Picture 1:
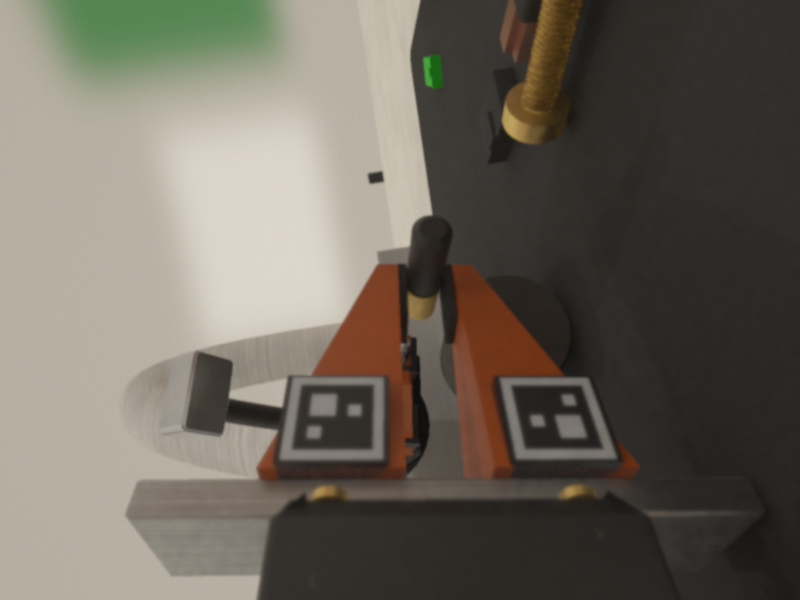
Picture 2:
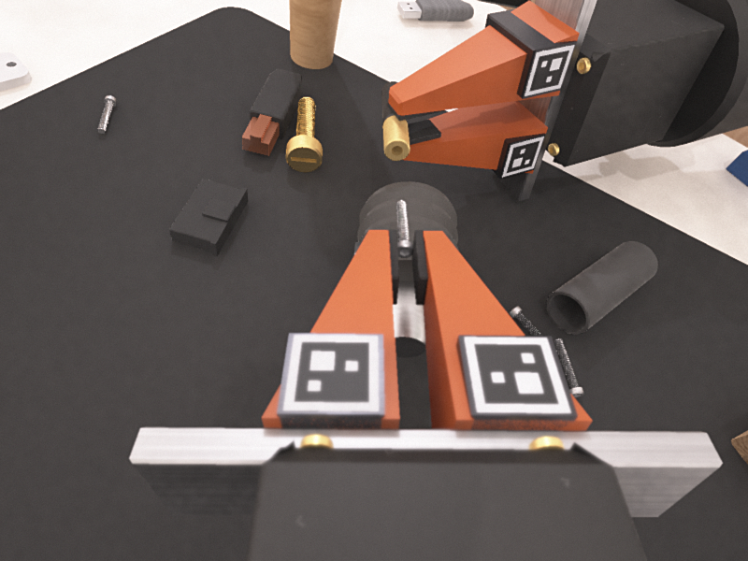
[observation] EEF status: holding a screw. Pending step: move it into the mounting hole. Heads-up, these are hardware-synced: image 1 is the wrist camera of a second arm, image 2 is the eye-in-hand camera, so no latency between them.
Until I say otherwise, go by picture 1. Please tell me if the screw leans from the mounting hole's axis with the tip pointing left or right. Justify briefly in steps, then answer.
Tip at [406, 341]
10 mm back along its center line: [402, 351]
If it were straight, that would be at [404, 351]
The difference has a component of 2.8 px left
At about 2.91 px/mm, that's 2.8 / 2.91 = 1.0 mm
Its tail end leans asin(1.0 / 10) = 6° that way, so its tip points right
So: right
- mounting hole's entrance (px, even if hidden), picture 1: [418, 306]
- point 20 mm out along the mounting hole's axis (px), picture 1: [414, 332]
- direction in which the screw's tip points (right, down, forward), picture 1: [0.13, -0.40, -0.90]
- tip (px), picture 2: [401, 204]
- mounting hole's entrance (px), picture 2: [397, 150]
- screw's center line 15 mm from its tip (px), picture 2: [403, 237]
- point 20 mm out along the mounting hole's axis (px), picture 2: [399, 189]
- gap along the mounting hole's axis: 29.0 mm
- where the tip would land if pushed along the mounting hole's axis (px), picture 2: [397, 145]
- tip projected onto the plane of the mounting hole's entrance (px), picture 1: [411, 305]
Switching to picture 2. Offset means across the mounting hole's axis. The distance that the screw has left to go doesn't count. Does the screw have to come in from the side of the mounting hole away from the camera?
No
